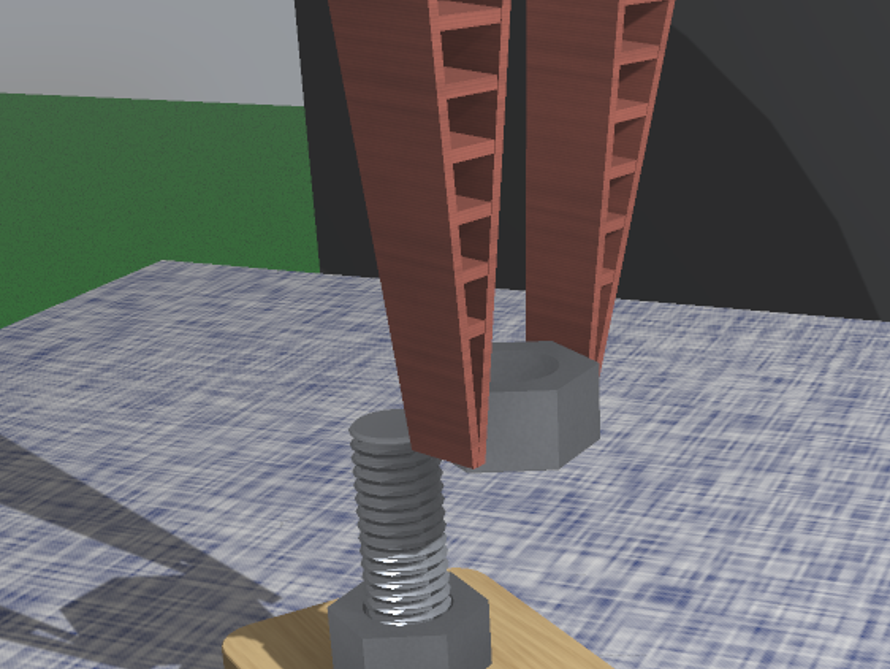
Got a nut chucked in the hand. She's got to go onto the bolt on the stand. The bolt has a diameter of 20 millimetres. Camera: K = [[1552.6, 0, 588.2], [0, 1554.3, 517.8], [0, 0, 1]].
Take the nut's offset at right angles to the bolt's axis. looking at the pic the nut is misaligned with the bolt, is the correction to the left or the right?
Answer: to the left

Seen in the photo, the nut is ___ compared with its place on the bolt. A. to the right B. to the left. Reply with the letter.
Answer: A

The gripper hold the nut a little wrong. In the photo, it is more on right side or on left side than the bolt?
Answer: Right side

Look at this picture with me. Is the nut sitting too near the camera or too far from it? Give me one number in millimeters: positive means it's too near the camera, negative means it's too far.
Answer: +16.6 mm
